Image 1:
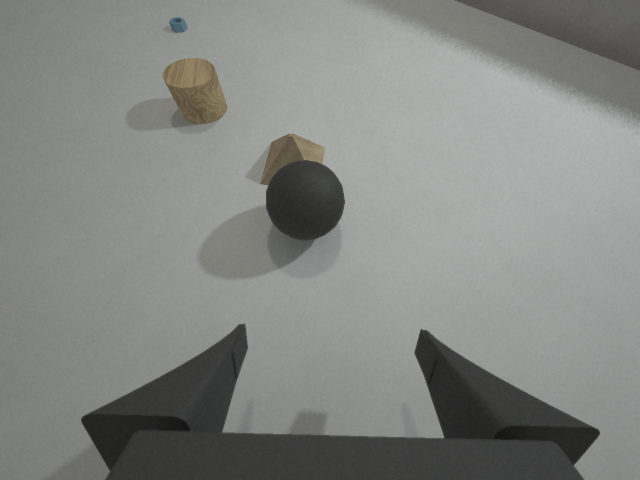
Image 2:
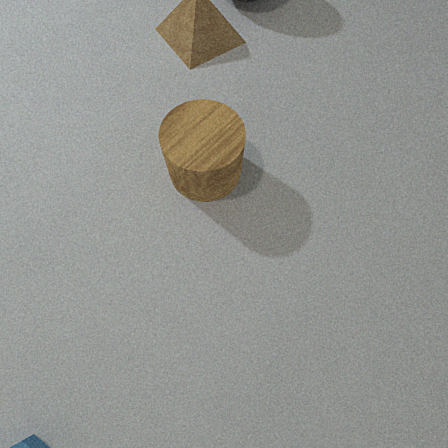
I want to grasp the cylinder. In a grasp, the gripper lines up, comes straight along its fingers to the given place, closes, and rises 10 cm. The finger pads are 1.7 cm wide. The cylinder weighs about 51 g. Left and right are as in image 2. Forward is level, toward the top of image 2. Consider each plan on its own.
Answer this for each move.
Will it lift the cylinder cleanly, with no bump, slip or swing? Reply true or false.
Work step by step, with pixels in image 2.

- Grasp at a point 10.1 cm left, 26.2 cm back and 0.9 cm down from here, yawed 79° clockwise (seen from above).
Open fingertips: (147, 170) and (248, 75)
Their height above the table: 4.3 cm
Way in: clear.
The fingers overlap it by 0.7 cm from their tips.
Width at the pads: 5.1 cm
Once gripped, the pads press on it head-on.
Weight: about 51 g
Center of mass: (204, 153)
The pads can hold that.
Answer: true

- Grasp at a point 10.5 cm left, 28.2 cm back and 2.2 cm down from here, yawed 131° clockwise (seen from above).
Open fingertips: (120, 157) and (268, 162)
Their height above the table: 2.9 cm
Way in: clear.
The fingers overlap it by 1.9 cm from their tips.
Width at the pads: 4.9 cm
Once gripped, the pads press on it about 15° from head-on.
Weight: about 51 g
Center of mass: (204, 153)
The pads can hold that.
Answer: true

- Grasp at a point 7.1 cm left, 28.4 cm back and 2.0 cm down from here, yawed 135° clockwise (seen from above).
Open fingertips: (176, 153) and (326, 168)
Their height above the table: 3.2 cm
Way in: a finger hits the cylinder at (170, 160).
Answer: false
